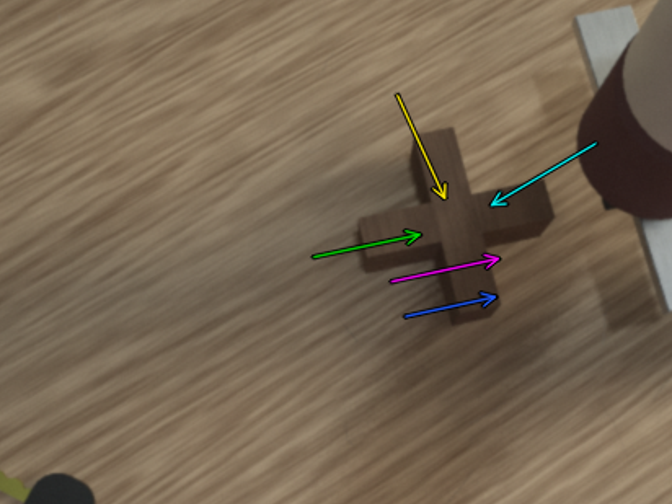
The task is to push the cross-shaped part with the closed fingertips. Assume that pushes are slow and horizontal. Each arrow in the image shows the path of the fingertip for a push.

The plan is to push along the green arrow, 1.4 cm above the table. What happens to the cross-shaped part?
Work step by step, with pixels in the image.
The push goes from (313, 257) to (419, 234).
In the image, it goes mostly right.
The center of mass is at (452, 227).
The push's line passes through the center of mass.
Pushing right, through the center of mass, slides it with almost no turn.
Answer: It slides along with almost no turn.
